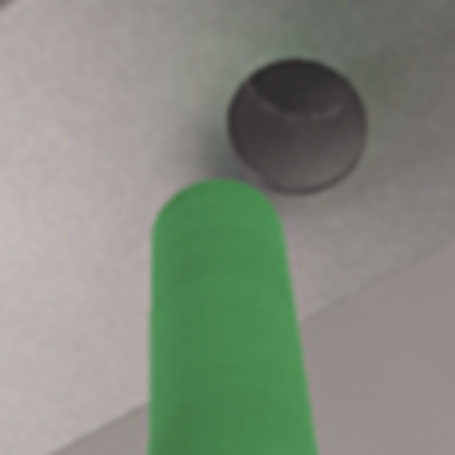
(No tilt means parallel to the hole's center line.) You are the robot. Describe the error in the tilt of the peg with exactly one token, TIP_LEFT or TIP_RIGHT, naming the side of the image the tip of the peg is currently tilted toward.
TIP_LEFT

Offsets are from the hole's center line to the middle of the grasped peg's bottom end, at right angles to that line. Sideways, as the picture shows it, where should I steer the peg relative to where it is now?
Further right

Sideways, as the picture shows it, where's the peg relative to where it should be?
Too far left

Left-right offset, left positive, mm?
5 mm

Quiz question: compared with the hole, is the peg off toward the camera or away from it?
Away from it

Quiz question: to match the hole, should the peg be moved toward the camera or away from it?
Toward it

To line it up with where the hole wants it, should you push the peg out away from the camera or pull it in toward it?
Pull in
